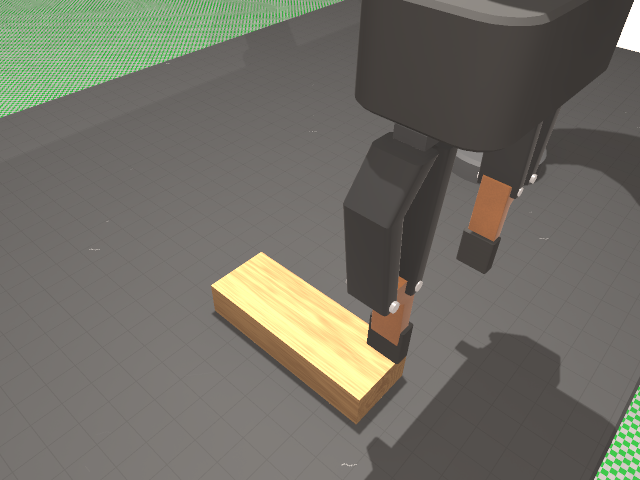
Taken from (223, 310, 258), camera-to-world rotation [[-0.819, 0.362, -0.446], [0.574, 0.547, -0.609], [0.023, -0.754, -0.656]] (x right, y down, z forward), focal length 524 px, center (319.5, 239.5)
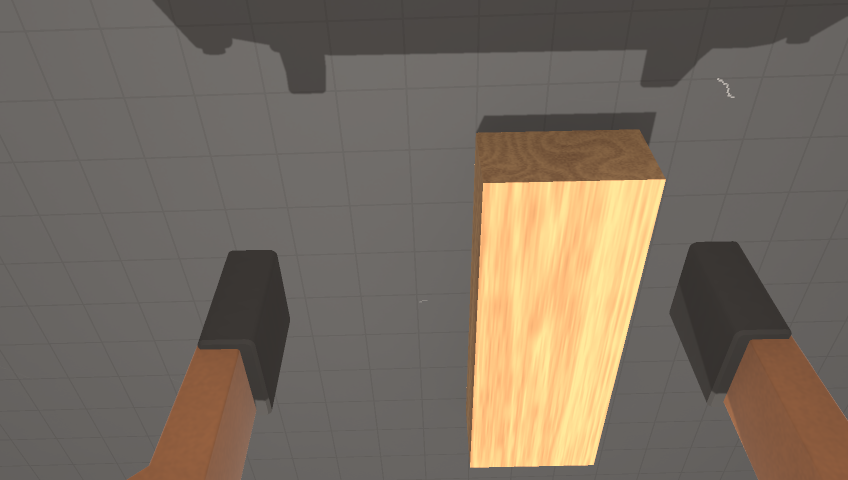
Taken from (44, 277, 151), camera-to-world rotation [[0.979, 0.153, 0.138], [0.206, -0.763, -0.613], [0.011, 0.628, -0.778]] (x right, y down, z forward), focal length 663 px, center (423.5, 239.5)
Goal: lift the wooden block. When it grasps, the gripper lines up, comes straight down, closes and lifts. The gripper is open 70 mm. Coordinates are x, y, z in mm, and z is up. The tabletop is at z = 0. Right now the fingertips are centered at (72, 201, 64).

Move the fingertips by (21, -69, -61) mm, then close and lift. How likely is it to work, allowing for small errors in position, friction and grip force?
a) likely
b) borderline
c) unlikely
c

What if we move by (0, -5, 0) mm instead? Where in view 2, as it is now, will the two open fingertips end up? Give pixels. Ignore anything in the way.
(282, 303) and (665, 296)

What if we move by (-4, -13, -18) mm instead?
(272, 269) and (606, 263)

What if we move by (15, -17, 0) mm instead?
(355, 359) and (711, 353)

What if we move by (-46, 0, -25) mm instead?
(69, 168) and (424, 161)

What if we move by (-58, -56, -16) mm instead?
(30, 377) and (326, 372)
